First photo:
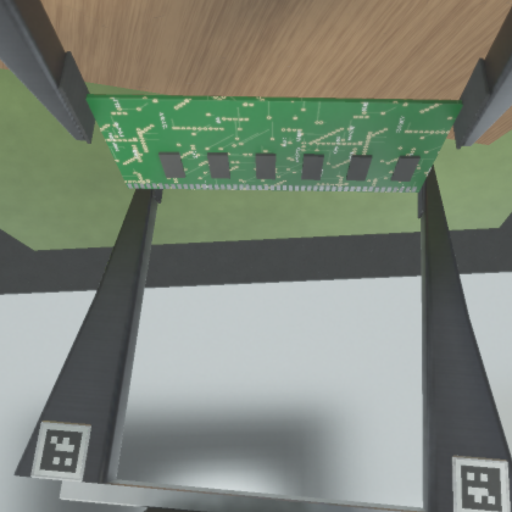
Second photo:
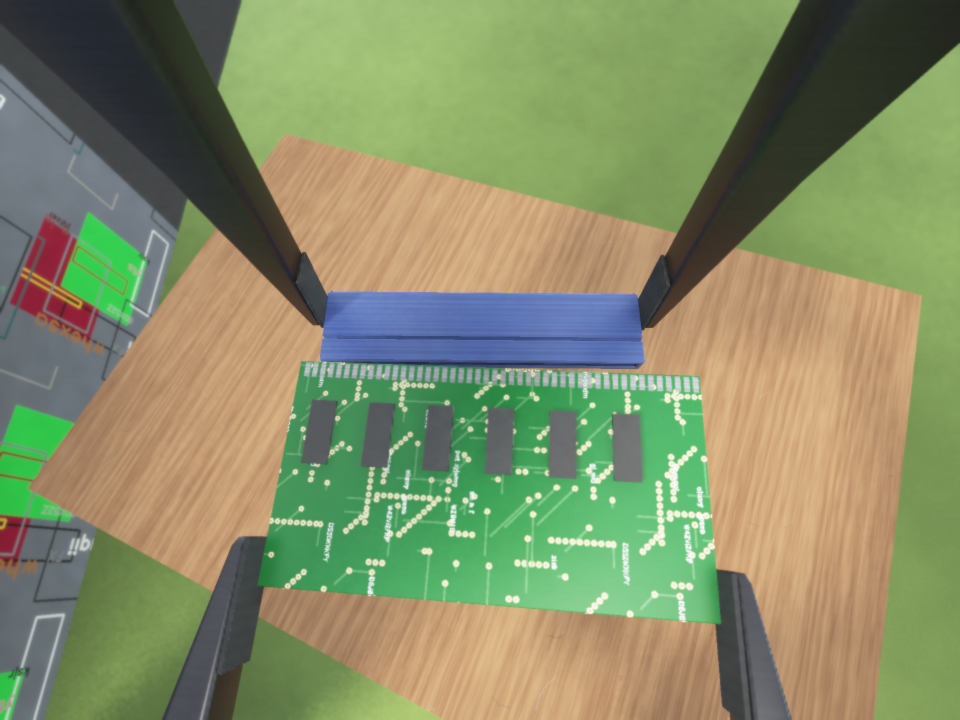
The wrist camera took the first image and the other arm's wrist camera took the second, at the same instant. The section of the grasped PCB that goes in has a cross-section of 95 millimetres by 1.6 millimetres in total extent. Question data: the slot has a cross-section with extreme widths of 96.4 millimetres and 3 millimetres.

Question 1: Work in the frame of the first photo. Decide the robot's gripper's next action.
Swing the grasped PCB's tail end 3° left, pivoting on its leading end. Twist it 4° clockwise, as seen from its tail end. Shift the grasped PCB 0.0074 m right and 0.0330 m farther from the camera. Then push it straight in.
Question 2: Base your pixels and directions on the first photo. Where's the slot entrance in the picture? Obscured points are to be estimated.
(290, 122)
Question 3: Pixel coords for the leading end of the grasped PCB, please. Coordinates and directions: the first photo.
(273, 188)
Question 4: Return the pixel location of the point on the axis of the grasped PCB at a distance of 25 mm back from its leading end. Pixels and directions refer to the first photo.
(274, 150)
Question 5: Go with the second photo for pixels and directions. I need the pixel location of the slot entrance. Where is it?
(482, 364)
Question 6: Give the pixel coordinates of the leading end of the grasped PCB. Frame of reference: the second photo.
(493, 368)
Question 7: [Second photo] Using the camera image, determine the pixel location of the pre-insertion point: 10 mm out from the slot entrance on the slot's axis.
(481, 395)
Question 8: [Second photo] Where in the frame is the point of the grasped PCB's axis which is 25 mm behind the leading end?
(487, 475)
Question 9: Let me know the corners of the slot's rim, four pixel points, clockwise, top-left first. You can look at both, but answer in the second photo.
(330, 361), (634, 364), (631, 367), (333, 364)
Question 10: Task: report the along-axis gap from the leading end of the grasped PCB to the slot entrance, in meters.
0.0123
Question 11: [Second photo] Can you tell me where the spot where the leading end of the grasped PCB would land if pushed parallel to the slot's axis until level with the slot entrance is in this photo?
(493, 321)
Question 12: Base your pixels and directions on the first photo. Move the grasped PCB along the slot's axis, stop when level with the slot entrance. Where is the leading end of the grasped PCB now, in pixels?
(275, 204)
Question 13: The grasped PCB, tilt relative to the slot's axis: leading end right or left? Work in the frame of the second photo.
right
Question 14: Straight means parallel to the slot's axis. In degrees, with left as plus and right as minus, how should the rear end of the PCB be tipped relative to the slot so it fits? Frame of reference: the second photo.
-3°
